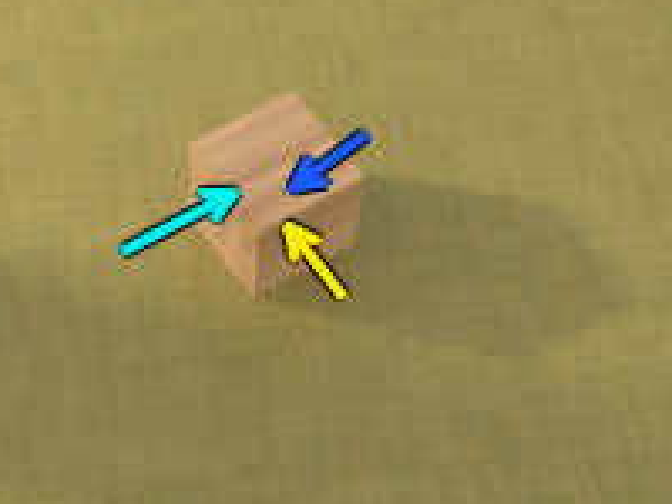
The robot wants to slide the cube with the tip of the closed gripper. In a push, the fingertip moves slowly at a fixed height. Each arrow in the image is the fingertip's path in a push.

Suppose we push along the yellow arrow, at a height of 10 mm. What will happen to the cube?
It slides along with almost no turn.
